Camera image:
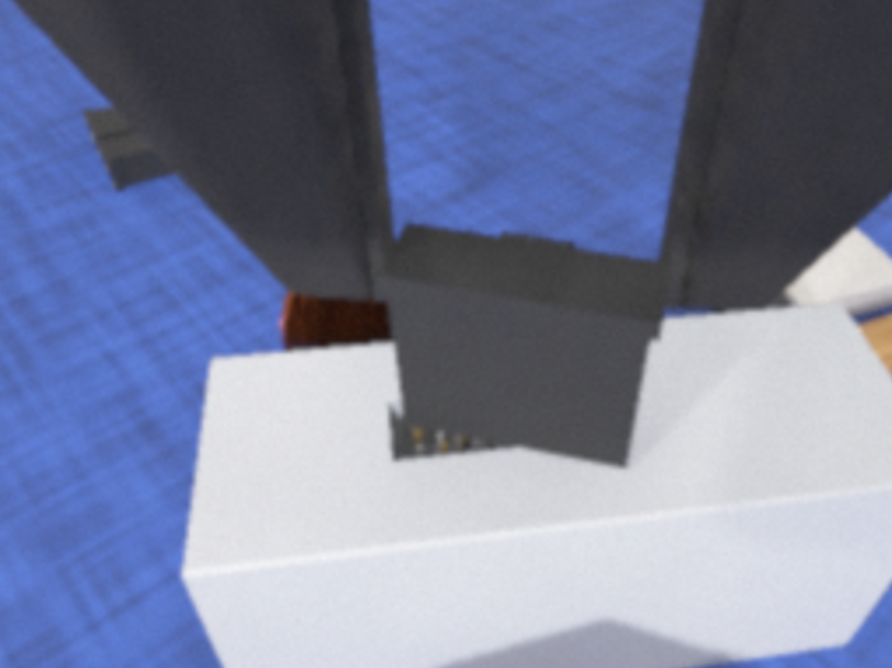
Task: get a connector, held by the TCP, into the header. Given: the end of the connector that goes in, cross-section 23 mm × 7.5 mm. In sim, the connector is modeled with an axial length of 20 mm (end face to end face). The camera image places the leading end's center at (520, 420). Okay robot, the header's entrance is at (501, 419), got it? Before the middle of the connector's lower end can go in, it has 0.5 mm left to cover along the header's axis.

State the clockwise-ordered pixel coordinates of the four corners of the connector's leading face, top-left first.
(425, 374), (635, 414), (626, 471), (403, 426)

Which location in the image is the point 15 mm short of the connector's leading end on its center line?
(524, 314)

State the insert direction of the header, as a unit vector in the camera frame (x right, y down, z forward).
[-0.03, 0.73, 0.68]

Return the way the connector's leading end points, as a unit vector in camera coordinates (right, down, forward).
[0.00, 0.73, 0.69]

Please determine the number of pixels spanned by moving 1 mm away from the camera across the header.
7.4

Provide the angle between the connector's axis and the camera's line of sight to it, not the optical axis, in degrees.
40

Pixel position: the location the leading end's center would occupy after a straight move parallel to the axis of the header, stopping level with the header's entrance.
(520, 423)

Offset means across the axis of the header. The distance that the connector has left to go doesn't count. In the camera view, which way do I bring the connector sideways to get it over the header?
To the left

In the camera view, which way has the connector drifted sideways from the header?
To the right

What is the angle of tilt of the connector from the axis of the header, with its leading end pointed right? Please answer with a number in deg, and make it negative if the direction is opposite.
2

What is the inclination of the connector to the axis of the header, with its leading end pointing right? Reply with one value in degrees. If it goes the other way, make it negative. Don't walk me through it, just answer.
2

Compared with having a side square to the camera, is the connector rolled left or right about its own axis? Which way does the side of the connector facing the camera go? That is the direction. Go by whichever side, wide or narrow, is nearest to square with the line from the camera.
left

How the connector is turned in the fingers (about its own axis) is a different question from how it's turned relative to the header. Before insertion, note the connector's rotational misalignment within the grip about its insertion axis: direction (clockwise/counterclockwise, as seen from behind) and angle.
Clockwise, 11°

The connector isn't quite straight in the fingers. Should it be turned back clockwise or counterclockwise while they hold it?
It should be turned back counterclockwise, 11 degrees.

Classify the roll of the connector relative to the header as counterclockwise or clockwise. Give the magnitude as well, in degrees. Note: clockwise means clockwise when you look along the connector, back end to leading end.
23° clockwise

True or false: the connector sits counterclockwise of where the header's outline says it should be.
False.
